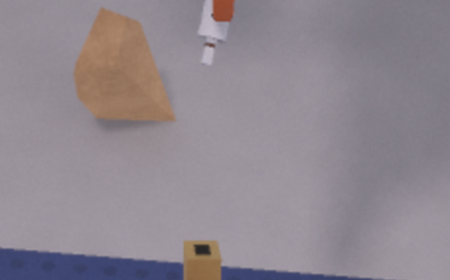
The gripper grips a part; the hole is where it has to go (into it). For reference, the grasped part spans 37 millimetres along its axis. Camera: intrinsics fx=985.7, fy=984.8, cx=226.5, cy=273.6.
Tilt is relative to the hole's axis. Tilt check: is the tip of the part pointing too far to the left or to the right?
left

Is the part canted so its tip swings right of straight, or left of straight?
Left

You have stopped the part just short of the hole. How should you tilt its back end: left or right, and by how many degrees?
Left, 11.5°

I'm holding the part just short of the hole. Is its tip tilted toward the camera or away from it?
Toward the camera.

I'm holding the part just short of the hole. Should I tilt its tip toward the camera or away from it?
Away from the camera.

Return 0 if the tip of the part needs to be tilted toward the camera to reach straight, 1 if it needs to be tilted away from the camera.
1

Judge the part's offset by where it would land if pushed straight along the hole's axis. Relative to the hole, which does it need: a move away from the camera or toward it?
toward

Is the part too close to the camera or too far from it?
Too far
